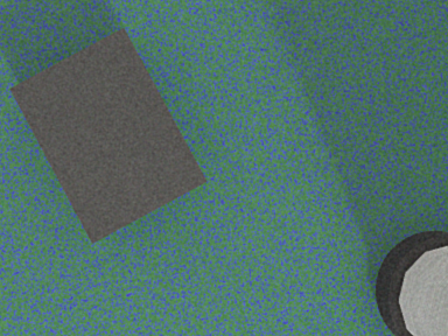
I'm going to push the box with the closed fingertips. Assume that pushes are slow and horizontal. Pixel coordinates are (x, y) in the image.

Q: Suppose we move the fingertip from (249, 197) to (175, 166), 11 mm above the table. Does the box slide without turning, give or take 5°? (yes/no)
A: yes
